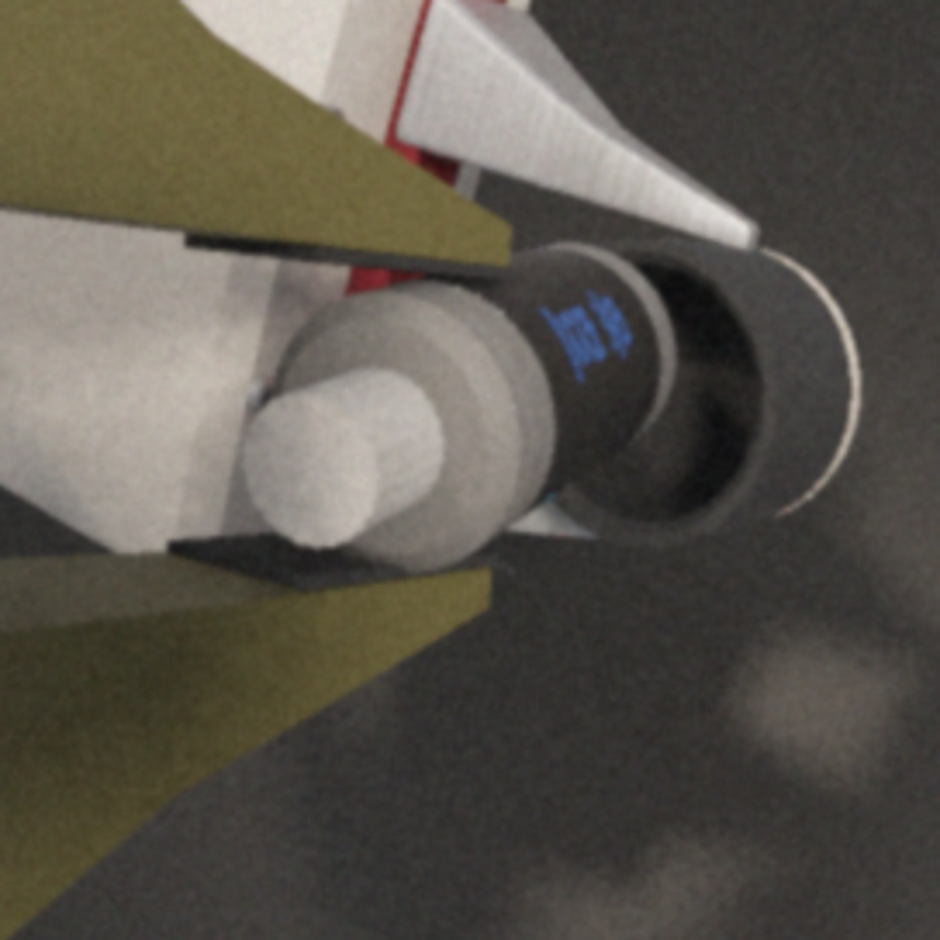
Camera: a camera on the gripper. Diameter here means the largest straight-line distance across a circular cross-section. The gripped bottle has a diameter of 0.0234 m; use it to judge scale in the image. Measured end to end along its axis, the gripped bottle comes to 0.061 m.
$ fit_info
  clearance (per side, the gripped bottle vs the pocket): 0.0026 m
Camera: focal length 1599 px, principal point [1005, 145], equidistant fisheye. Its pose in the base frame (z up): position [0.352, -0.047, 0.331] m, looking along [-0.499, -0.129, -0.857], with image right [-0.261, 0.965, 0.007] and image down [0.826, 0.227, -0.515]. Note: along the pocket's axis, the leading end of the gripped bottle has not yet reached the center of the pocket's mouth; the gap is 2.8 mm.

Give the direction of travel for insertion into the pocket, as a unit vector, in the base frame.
[-0.48, 0.18, -0.86]
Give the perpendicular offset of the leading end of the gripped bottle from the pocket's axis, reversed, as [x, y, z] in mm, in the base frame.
[3.4, 6.6, -0.5]
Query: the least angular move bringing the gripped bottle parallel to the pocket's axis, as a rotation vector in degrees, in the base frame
[12, -4, -7]
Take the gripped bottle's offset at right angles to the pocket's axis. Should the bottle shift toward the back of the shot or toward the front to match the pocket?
Toward the front
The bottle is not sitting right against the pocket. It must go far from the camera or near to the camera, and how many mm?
Near to the camera, by 5.3 mm.
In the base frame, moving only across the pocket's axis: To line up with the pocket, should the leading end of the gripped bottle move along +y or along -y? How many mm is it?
6.6 mm +y
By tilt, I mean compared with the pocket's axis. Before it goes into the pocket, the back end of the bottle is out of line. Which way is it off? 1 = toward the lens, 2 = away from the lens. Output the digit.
1
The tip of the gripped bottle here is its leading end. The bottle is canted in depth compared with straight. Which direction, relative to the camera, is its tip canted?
Away from the camera
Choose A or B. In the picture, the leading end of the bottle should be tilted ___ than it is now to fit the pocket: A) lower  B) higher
A
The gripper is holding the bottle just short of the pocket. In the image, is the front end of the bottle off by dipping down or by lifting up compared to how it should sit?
up
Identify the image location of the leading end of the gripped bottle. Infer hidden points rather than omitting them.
[578, 348]
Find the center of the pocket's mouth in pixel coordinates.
[636, 393]
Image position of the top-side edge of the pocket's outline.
[626, 263]
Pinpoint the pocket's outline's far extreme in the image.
[528, 399]
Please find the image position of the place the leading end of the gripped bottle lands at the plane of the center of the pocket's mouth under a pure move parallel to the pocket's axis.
[591, 348]
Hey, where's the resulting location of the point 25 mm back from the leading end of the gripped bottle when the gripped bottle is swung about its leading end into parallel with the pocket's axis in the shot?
[441, 354]
